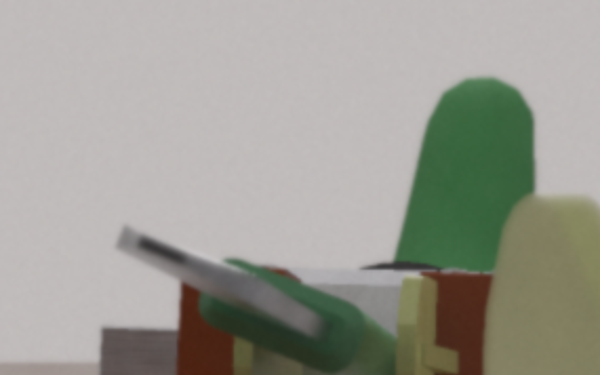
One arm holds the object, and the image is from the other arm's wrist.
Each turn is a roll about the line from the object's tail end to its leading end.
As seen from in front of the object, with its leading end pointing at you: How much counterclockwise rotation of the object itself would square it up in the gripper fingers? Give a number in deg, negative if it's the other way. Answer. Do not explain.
19.9
